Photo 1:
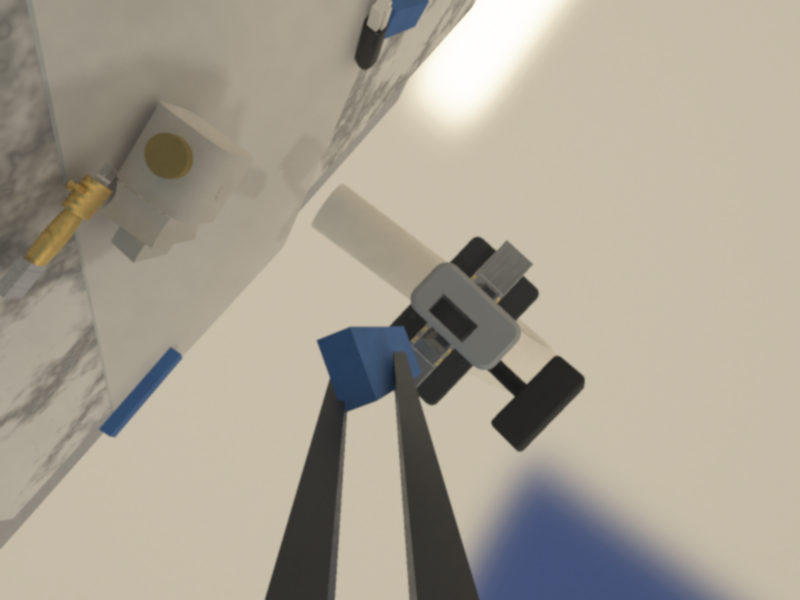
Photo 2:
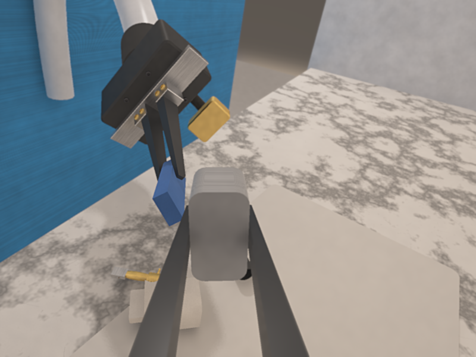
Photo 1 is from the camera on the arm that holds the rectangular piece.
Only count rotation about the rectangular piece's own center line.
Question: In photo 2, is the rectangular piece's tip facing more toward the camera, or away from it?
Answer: toward

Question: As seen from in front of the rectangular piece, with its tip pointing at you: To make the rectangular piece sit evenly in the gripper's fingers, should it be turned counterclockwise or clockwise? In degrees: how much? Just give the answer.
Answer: counterclockwise, 20.8°
